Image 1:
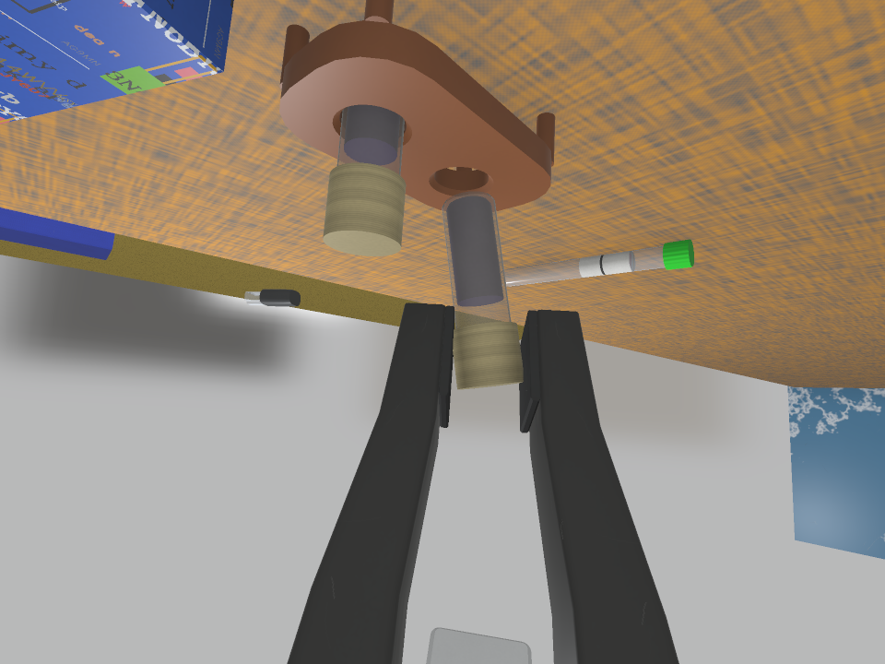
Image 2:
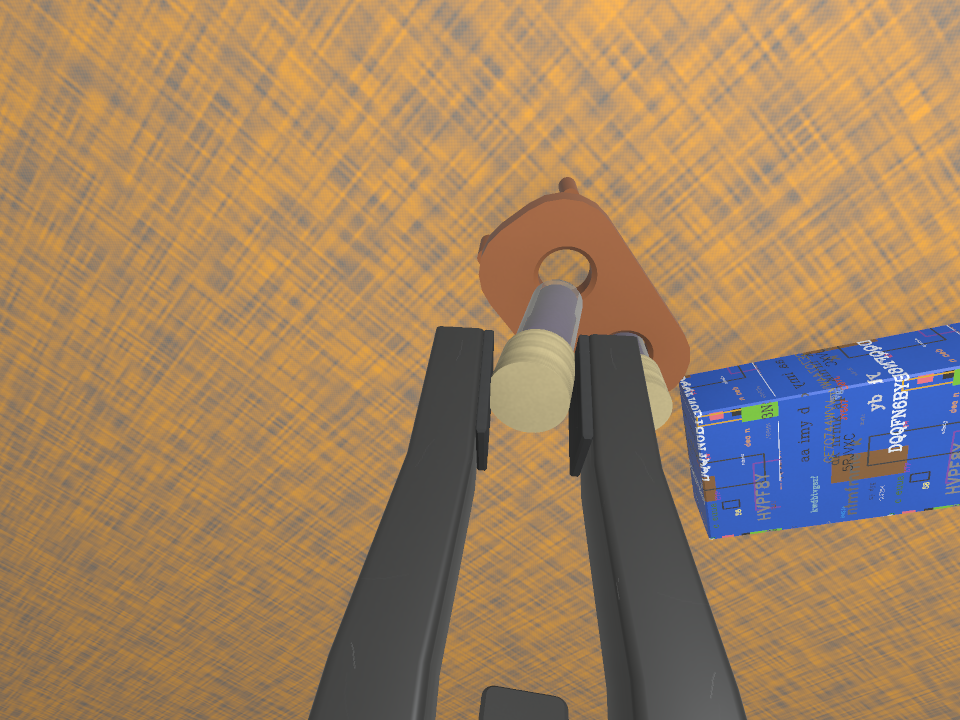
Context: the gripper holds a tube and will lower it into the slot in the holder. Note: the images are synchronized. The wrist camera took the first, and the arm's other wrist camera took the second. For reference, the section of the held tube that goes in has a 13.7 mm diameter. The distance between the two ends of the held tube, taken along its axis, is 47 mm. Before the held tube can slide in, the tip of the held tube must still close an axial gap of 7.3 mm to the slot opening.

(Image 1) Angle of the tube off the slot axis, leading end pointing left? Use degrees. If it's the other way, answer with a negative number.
10
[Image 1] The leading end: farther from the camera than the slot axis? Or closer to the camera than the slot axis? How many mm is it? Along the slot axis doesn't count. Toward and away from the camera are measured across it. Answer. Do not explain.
Closer, 4.4 mm
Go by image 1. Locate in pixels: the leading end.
[467, 202]
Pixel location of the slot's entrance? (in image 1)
[461, 182]
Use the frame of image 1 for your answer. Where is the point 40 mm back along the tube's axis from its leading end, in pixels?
[487, 355]
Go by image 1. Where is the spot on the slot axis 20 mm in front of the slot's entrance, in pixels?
[457, 254]
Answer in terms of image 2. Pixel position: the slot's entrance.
[565, 276]
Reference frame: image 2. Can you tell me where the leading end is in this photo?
[557, 302]
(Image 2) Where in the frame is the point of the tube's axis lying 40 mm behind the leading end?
[533, 379]
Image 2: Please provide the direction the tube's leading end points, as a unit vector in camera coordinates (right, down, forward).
[0.24, -0.49, 0.84]
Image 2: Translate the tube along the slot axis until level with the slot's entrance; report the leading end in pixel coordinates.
[555, 291]
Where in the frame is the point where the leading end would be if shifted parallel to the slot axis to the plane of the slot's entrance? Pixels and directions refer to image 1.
[469, 175]
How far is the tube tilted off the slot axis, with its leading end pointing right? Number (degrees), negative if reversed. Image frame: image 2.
9
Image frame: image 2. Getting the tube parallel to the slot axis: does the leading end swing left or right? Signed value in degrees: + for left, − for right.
9
